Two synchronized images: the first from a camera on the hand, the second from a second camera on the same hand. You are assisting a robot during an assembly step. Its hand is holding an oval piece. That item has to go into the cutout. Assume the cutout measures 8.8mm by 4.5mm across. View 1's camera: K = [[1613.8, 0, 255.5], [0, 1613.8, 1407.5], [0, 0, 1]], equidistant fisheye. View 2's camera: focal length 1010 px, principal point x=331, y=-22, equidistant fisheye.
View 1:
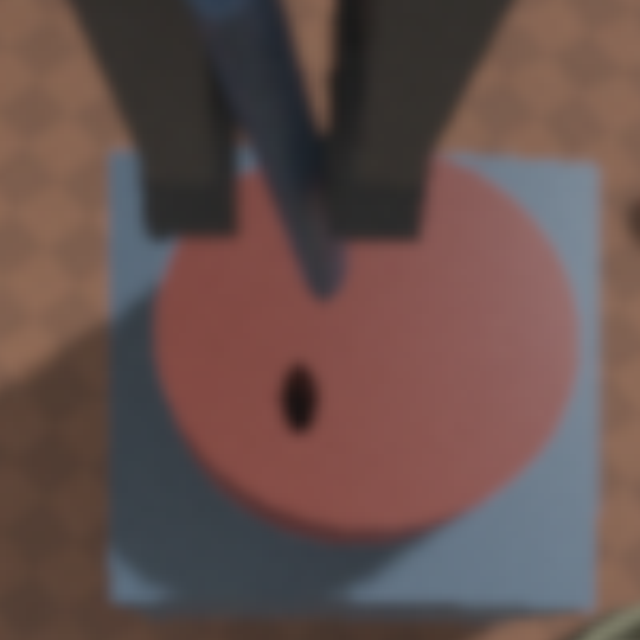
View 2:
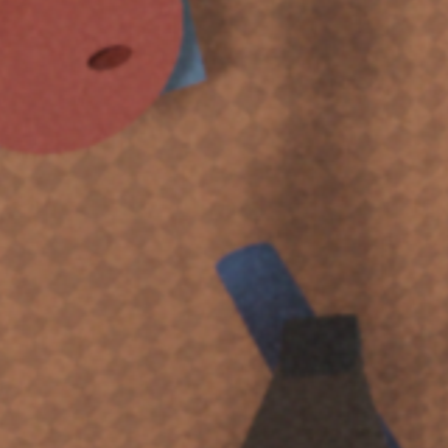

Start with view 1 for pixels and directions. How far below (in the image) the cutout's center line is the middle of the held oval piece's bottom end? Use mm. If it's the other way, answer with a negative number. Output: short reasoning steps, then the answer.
Tip at x=323, y=253, cutout at x=299, y=398
Gap along the axis ≈ 68.4 mm
Pushed straight in, it lands at x=299, y=399
Its miss has a component of 0.8 px toward the bottom of the picture
Scale that way ≈ 8.29 px/mm
Offset = 0.8 / 8.29 = 0.1 mm
Final answer: 0.1
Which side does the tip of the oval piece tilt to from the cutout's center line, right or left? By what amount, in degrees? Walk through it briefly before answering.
Tip at x=323, y=253
30 mm back along its center line: x=277, y=110
If it were straight, that would be at x=345, y=126
The difference has a component of 68.2 px left
At about 18.65 px/mm, that's 68.2 / 18.65 = 3.7 mm
Its rear end leans asin(3.7 / 30) = 7° that way, so its tip points right
Final answer: right, 7°
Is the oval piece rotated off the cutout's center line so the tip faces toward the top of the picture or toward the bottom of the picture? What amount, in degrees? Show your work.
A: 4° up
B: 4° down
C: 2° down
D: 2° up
Tip at x=323, y=253
30 mm back along its center line: x=277, y=110
If it were straight, that would be at x=345, y=126
The difference has a component of 16.1 px toward the top of the picture
At about 15.77 px/mm, that's 16.1 / 15.77 = 1.0 mm
Its rear end leans asin(1.0 / 30) = 2° that way, so its tip points toward the bottom of the picture
Final answer: C
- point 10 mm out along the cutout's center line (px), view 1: x=301, y=384
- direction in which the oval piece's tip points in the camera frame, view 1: [0.12, -0.41, 0.90]
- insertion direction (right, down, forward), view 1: [0.00, -0.44, 0.90]
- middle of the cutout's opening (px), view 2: x=109, y=57
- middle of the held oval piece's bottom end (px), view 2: x=244, y=256
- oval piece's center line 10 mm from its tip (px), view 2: x=274, y=309
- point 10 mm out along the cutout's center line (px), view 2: x=123, y=78
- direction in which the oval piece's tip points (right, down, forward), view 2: [-0.41, -0.41, 0.82]
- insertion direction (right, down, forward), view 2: [-0.43, -0.29, 0.86]
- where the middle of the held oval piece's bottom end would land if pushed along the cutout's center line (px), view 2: x=110, y=57
